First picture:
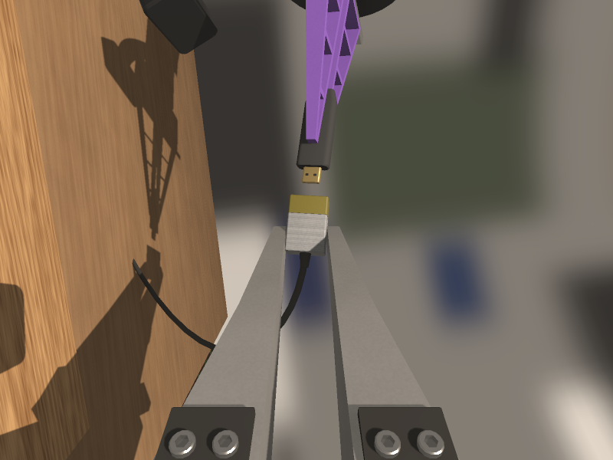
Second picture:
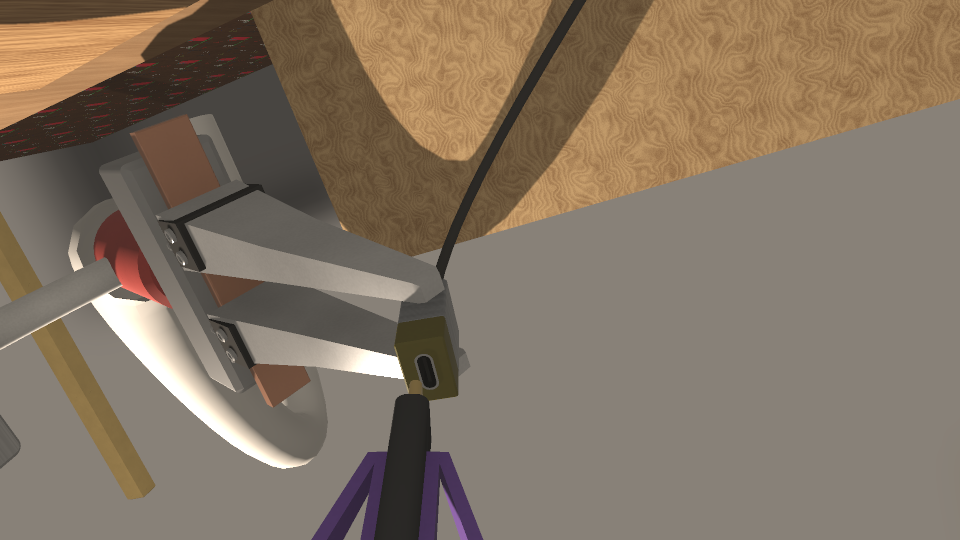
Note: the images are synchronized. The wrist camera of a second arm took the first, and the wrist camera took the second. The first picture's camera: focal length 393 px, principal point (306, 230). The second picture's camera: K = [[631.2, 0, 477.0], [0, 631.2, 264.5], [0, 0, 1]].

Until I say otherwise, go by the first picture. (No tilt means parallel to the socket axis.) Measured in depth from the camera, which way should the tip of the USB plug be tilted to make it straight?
Toward the camera
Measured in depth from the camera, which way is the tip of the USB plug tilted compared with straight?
Away from the camera
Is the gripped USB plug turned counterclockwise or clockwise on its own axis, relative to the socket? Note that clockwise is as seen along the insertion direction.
Clockwise
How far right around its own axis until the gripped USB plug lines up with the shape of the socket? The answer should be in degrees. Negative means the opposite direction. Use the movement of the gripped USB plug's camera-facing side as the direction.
10
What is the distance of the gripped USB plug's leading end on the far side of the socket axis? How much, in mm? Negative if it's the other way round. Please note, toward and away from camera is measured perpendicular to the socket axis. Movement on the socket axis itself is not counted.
-2
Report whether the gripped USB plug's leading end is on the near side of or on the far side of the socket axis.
Near side
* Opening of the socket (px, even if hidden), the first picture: (309, 198)
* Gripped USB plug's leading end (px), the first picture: (310, 182)
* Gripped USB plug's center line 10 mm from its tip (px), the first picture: (313, 161)
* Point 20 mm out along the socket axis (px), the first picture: (313, 156)
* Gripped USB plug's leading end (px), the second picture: (416, 394)
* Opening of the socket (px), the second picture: (426, 372)
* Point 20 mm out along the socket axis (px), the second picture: (421, 440)
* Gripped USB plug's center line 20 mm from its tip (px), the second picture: (407, 474)
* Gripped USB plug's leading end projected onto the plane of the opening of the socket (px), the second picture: (418, 373)
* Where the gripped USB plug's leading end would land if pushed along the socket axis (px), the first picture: (309, 197)
